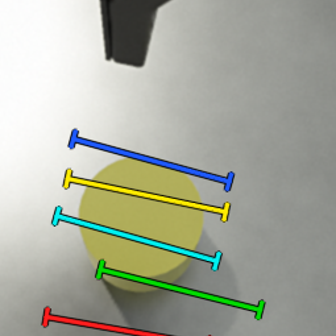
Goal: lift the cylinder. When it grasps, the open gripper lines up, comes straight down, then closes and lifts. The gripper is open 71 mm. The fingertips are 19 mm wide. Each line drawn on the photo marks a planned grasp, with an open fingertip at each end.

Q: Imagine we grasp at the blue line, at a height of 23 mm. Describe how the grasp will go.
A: A finger catches its edge, and pushes it aside.
